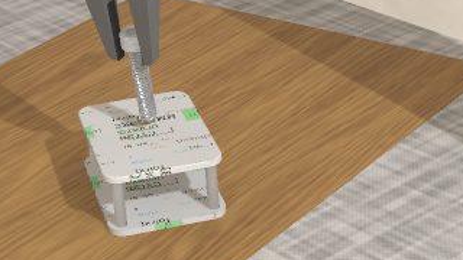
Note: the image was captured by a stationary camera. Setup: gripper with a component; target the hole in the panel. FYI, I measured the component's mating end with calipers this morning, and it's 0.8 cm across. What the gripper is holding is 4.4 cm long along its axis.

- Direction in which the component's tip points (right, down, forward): [0.12, 0.83, 0.55]
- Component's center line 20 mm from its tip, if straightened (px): (144, 75)
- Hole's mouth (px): (144, 120)
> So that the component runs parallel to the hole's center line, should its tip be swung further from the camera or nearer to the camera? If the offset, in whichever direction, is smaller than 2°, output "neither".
Nearer
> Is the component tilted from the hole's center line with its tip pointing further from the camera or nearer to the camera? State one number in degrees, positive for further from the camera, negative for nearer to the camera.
7
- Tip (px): (148, 115)
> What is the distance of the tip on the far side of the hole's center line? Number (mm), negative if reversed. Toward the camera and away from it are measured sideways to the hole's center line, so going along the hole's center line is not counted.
-11
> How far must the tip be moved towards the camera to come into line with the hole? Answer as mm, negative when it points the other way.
-11
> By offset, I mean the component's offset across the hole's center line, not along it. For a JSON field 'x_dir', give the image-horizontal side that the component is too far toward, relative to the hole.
right
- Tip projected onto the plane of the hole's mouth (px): (150, 130)
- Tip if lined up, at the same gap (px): (143, 106)
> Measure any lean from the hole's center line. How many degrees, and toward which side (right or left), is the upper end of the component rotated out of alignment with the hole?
4° to the left
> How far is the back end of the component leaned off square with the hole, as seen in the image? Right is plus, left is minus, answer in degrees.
-4°
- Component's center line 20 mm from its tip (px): (141, 78)
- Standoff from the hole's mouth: 7 mm
